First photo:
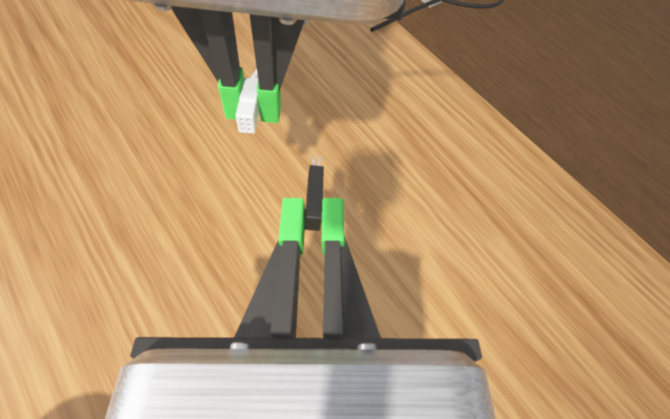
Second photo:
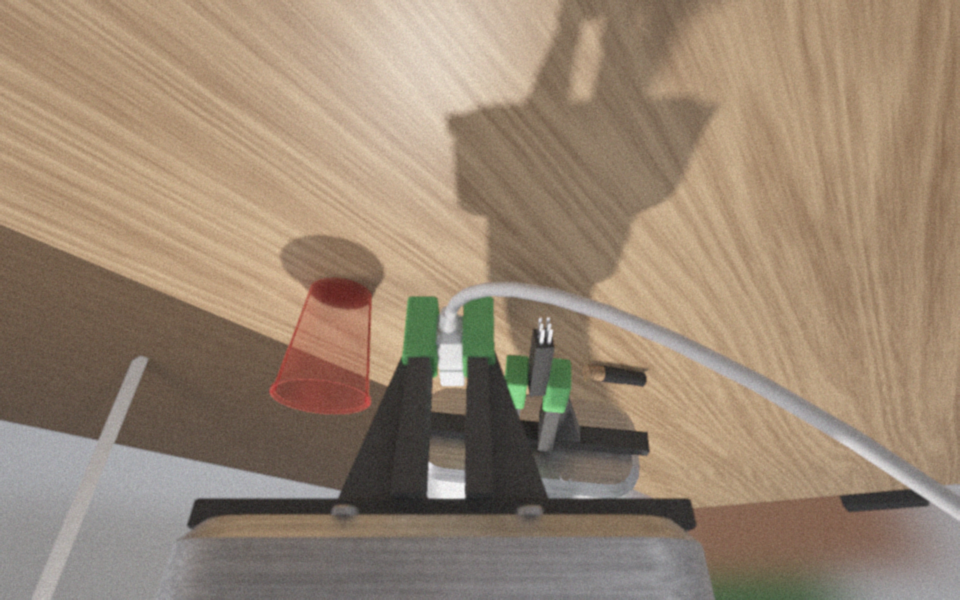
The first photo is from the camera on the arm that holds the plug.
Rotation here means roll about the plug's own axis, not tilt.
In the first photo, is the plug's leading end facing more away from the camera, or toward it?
away
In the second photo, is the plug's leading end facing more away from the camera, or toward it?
toward
